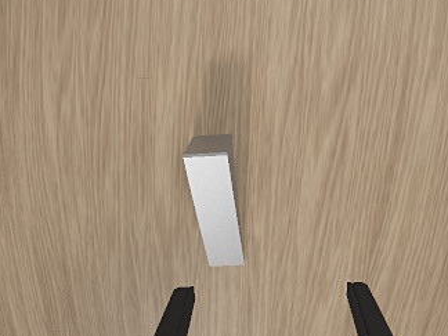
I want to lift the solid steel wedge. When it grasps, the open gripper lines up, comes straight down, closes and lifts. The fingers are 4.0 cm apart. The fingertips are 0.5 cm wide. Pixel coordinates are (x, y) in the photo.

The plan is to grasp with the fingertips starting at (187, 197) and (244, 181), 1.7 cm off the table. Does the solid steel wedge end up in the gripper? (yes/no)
yes
